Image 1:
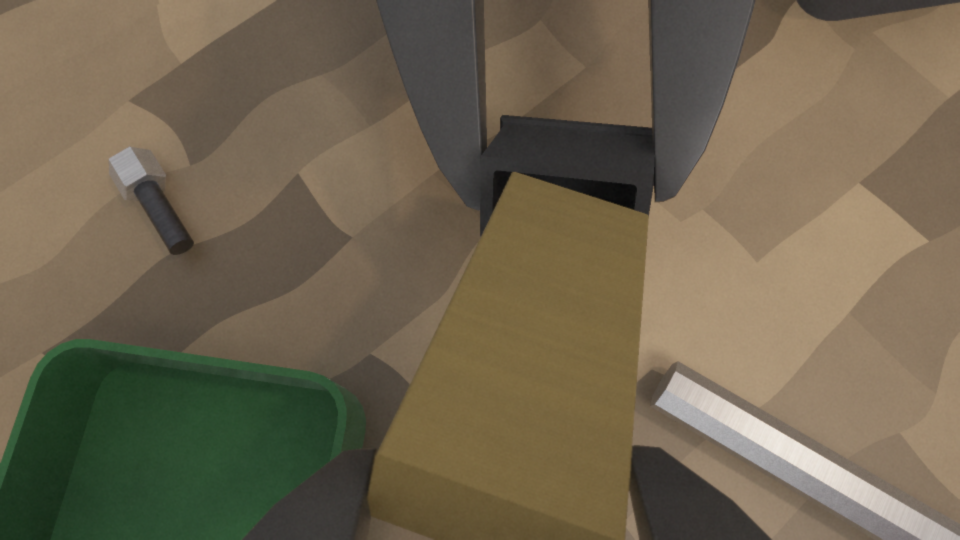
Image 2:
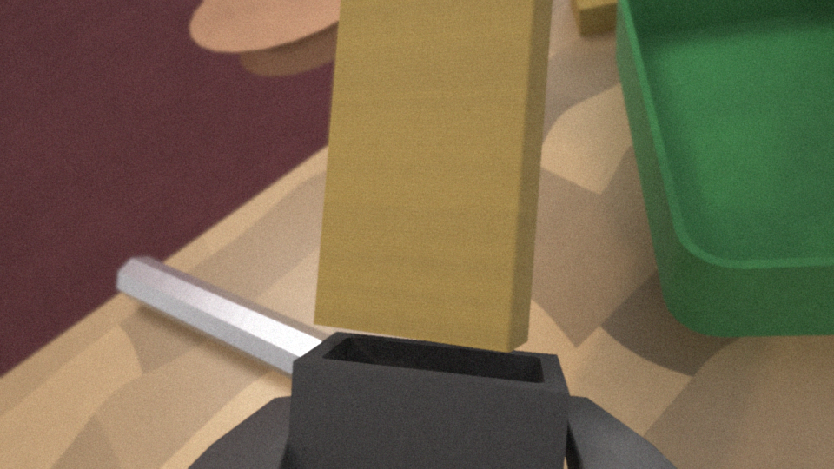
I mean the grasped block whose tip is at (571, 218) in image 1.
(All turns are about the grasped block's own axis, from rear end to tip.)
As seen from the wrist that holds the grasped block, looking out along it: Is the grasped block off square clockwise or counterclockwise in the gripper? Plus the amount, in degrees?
clockwise, 15 degrees
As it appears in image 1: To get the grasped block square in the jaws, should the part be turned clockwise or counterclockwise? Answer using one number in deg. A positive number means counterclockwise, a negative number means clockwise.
15
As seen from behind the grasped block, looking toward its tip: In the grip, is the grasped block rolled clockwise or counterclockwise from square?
clockwise
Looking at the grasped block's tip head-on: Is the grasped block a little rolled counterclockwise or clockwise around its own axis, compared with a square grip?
counterclockwise
